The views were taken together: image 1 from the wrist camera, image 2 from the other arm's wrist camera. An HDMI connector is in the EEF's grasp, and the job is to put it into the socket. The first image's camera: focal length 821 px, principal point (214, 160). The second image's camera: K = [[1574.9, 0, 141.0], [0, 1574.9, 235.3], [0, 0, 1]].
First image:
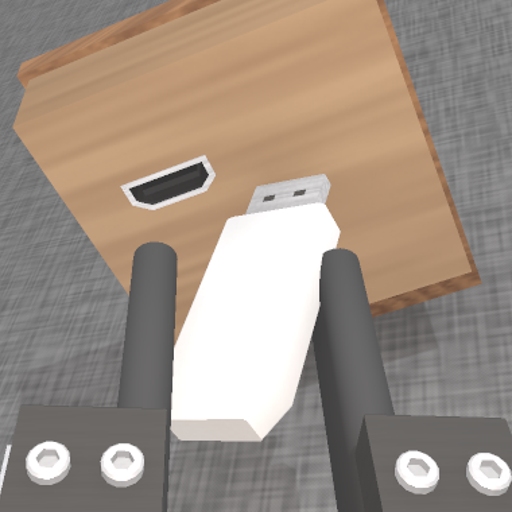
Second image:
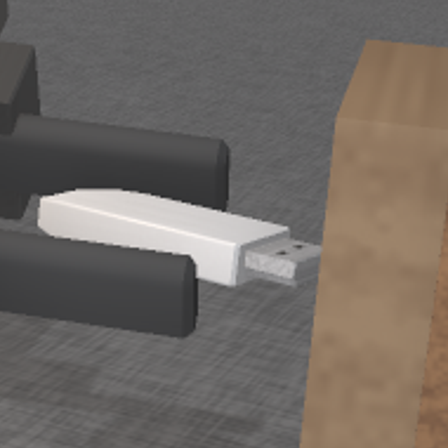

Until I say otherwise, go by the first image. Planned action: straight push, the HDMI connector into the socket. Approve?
Not yet. Swing the HDMI connector's back end 19° right and 8° closer to the camera, pivoting on its leading end. Roll it 5° clockwise, as seen from its back end. Shift the HDMI connector 23 mm left. Then slide it straight in.
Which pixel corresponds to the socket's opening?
(171, 185)
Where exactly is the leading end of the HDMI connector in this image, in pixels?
(295, 188)
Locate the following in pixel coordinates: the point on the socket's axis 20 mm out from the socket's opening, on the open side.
(167, 258)
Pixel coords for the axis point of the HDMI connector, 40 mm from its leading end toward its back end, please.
(231, 373)
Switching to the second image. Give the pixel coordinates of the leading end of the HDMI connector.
(312, 269)
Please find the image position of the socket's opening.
(344, 189)
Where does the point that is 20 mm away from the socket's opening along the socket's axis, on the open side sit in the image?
(229, 175)
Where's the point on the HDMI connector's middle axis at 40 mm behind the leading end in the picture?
(106, 218)
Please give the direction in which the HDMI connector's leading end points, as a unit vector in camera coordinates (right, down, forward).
[0.85, 0.21, -0.49]
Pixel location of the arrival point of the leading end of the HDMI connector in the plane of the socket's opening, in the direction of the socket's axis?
(328, 271)
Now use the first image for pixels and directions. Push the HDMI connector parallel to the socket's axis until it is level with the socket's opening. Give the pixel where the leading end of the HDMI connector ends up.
(294, 179)
